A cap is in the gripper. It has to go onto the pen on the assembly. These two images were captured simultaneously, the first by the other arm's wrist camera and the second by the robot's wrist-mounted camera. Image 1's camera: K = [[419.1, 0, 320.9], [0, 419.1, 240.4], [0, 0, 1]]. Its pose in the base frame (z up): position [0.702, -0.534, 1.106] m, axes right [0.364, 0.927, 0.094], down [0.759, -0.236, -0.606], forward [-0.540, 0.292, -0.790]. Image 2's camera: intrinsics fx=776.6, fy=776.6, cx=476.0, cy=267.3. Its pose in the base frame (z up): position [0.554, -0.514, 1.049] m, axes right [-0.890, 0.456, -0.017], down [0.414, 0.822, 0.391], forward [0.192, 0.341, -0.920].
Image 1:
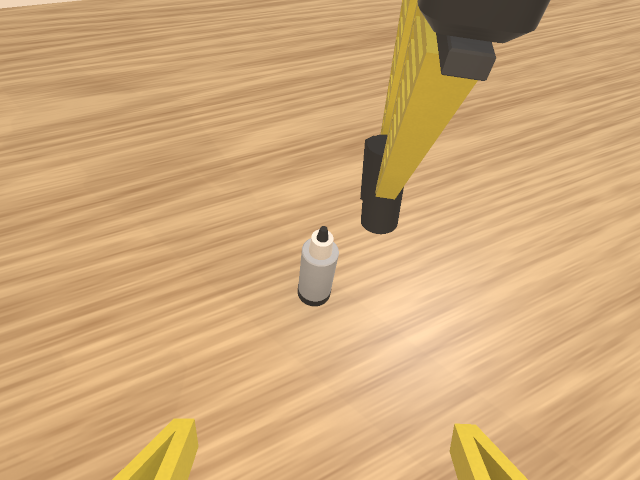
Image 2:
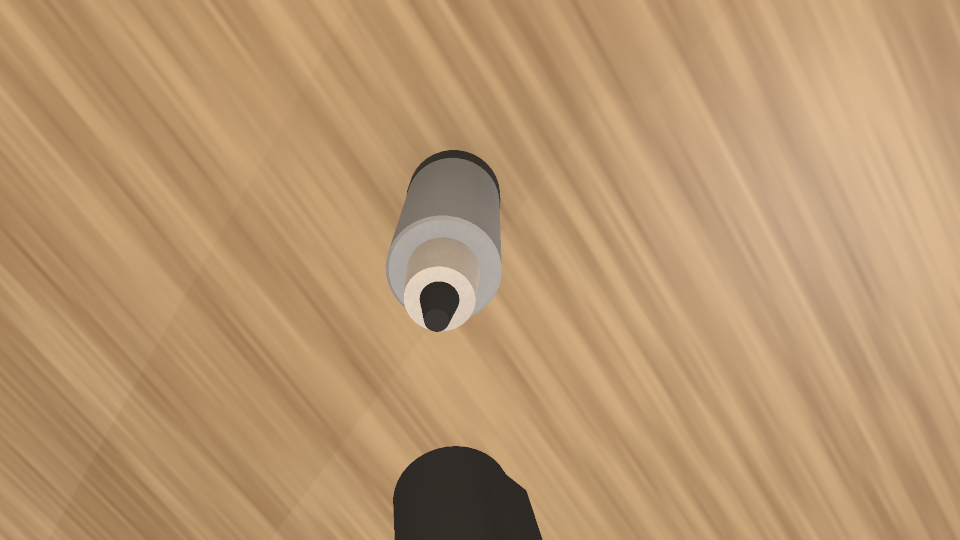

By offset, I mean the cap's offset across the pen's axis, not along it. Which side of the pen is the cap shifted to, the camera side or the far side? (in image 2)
The far side, 26 mm.
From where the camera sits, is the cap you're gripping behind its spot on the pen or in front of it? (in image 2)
Behind
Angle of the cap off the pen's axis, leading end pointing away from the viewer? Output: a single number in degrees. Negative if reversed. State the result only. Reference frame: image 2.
7
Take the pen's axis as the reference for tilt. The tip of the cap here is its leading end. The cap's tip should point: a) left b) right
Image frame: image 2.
b
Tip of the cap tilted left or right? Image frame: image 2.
Left
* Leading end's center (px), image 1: (379, 222)
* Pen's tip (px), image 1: (323, 228)
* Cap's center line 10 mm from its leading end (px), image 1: (381, 206)
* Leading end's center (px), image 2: (452, 497)
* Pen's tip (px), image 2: (436, 320)
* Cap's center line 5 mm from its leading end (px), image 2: (455, 516)
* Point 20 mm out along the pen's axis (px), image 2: (426, 393)
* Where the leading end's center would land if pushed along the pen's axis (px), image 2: (454, 465)
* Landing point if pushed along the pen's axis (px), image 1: (375, 232)
